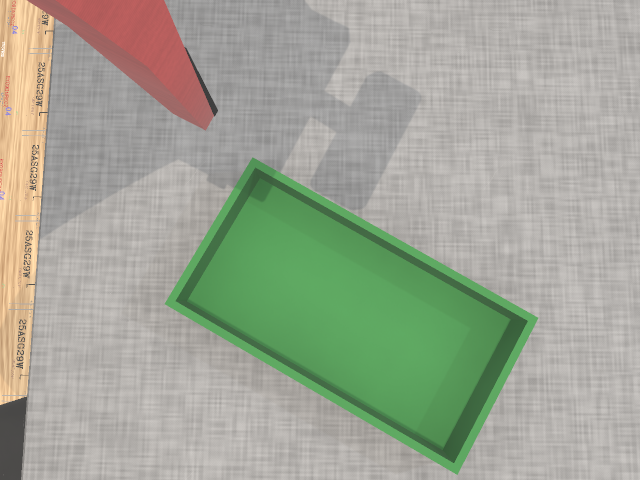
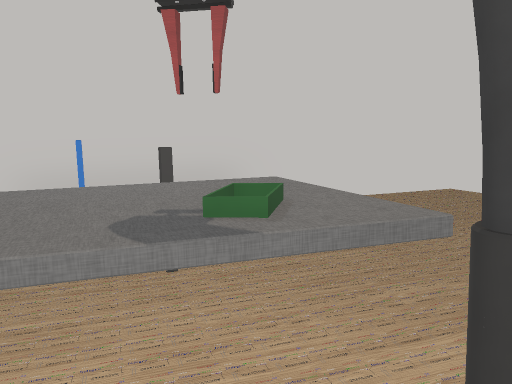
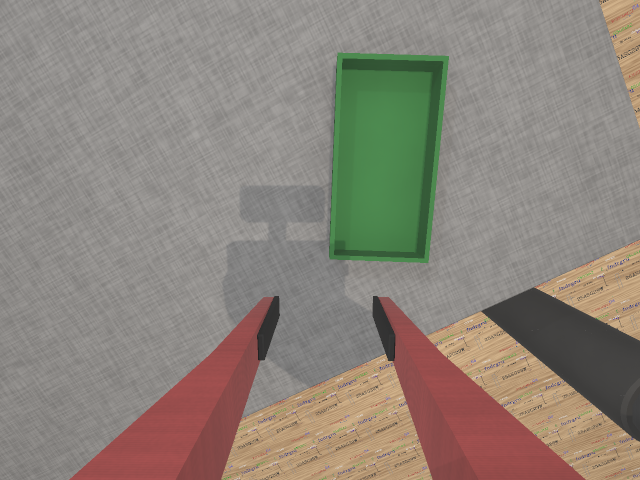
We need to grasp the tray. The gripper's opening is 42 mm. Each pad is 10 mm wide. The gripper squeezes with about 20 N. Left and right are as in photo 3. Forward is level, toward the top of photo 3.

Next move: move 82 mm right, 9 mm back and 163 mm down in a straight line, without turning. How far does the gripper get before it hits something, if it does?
About 151 mm
